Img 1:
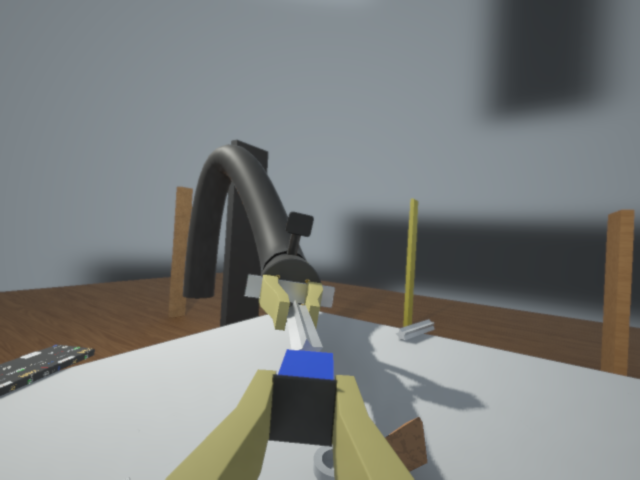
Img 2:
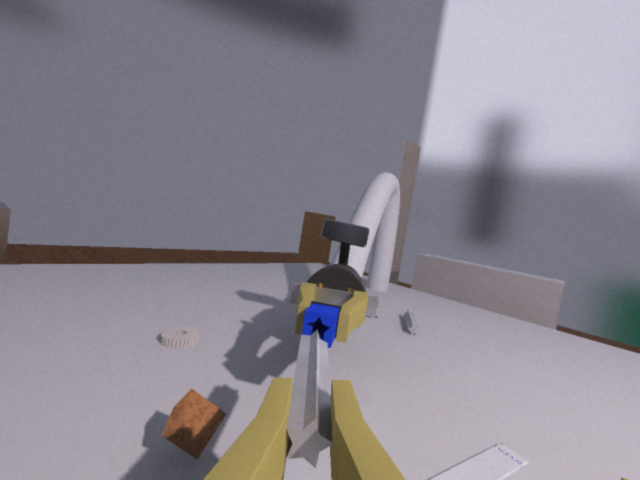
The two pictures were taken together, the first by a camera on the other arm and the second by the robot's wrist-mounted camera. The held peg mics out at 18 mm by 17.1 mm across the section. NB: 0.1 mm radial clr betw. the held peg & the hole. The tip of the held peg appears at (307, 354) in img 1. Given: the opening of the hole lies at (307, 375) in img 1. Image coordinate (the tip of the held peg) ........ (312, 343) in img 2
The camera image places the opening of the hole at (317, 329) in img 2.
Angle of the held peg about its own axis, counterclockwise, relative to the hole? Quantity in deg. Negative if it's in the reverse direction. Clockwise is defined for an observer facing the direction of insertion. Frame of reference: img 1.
-10
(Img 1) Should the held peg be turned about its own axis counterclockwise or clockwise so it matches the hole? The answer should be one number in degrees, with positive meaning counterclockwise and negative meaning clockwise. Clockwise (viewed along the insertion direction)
10
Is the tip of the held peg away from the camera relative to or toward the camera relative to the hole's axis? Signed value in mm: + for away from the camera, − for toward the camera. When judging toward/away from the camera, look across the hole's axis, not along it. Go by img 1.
1.6
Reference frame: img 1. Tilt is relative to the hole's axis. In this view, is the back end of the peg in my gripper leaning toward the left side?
Yes
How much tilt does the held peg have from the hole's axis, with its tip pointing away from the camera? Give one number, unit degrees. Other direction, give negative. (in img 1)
-2
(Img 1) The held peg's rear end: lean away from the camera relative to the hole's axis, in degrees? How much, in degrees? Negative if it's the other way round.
2
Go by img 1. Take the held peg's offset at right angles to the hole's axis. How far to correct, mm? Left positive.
-1.8 mm
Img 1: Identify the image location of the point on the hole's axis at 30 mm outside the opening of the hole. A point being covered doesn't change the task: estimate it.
(311, 350)
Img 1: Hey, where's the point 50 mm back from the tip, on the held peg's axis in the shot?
(300, 326)
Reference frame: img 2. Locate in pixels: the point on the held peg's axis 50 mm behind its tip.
(310, 380)
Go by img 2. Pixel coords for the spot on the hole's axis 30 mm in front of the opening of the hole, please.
(309, 341)
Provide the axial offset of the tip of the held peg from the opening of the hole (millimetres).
26.6 mm
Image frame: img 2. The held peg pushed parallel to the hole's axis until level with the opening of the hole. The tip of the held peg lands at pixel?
(320, 331)
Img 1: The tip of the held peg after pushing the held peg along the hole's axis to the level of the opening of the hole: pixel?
(303, 377)
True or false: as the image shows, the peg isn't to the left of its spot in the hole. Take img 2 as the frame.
True
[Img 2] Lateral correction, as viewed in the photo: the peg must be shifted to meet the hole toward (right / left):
Left
